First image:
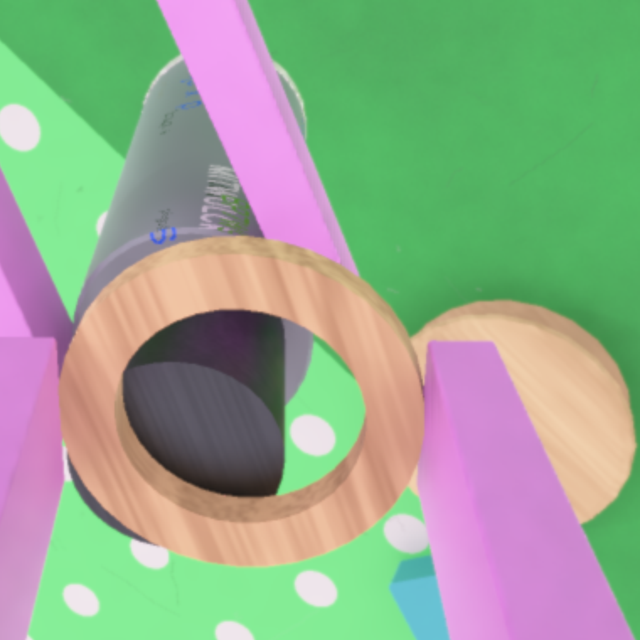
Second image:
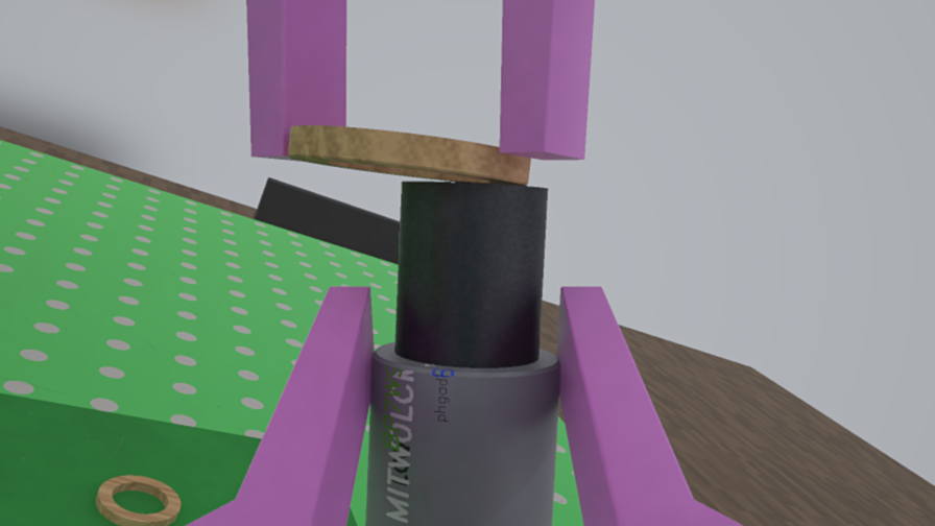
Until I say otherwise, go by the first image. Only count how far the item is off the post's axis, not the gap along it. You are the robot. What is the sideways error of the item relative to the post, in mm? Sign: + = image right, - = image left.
+6.6 mm
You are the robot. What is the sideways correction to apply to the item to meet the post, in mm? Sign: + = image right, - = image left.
-6.6 mm
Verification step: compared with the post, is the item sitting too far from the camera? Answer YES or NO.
NO
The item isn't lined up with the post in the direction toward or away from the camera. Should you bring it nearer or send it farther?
Farther
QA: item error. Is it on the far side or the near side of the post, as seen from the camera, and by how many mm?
Near side, 9.4 mm
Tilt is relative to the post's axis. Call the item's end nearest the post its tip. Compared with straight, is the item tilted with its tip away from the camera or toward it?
It's tilted with its tip toward the camera.
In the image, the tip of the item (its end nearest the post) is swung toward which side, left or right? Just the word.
right
